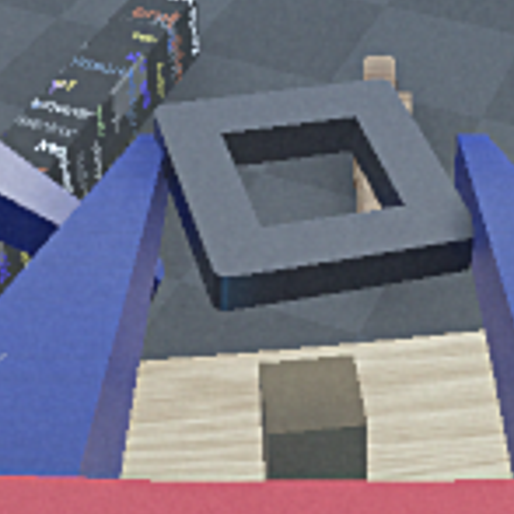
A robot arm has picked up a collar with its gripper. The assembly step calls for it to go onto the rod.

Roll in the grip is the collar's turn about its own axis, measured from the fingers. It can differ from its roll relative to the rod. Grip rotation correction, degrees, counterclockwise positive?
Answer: -18°
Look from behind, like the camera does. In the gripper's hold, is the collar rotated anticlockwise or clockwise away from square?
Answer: It's rotated anticlockwise by 18 degrees.
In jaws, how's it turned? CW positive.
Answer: -18°
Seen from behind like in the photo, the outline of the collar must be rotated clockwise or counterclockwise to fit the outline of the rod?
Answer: clockwise
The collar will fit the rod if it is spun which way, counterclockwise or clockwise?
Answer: clockwise
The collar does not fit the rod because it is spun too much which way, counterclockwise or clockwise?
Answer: counterclockwise
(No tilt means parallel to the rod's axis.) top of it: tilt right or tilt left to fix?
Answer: left
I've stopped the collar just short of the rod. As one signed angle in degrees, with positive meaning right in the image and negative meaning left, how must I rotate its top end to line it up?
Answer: -5°
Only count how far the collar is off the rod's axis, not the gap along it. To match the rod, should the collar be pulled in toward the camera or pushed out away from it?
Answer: Pulled in
